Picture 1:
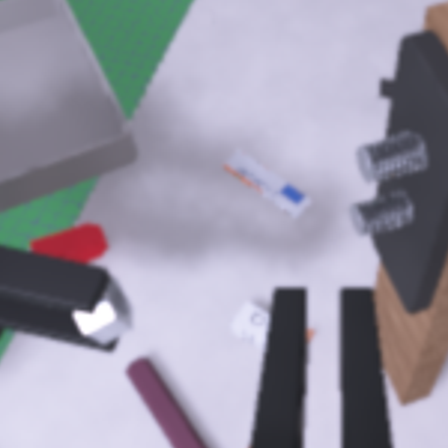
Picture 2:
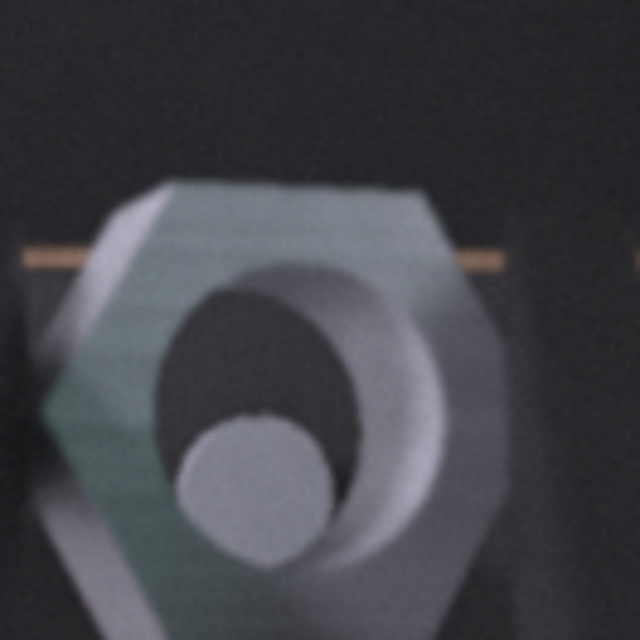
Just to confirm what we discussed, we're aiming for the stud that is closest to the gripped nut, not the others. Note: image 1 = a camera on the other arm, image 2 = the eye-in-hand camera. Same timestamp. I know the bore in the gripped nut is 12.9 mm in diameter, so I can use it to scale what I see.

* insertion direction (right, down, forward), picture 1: [0.93, -0.29, 0.22]
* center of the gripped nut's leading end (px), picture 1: (116, 297)

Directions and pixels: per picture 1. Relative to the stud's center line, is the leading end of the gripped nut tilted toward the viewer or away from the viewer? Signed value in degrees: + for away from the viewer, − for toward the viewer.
-15

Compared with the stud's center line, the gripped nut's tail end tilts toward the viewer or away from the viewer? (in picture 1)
away
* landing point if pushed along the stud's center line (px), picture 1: (357, 223)

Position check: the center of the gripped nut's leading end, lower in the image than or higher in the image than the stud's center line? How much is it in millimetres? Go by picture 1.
0.8 mm lower

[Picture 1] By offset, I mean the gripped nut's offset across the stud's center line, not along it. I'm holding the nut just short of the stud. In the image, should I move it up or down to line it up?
up
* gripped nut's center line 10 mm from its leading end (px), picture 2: (298, 415)

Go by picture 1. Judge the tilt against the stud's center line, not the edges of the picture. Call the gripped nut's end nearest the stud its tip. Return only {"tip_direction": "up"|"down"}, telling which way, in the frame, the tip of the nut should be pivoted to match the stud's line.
{"tip_direction": "down"}

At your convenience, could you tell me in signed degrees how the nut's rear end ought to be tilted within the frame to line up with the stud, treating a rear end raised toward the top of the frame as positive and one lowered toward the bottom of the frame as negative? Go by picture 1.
+10°

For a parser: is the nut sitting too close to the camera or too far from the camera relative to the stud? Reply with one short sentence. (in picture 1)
It is too close to the camera.

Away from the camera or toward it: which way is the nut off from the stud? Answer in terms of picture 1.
toward
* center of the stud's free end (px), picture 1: (356, 221)
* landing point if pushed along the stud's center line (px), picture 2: (244, 475)
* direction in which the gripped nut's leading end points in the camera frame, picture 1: [0.89, -0.45, -0.04]
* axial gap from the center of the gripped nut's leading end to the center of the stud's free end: 80.4 mm
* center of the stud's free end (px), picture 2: (255, 494)
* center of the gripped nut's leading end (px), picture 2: (229, 429)
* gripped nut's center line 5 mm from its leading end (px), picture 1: (102, 304)

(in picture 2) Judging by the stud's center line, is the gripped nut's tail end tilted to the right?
yes

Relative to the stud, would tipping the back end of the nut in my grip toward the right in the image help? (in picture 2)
No
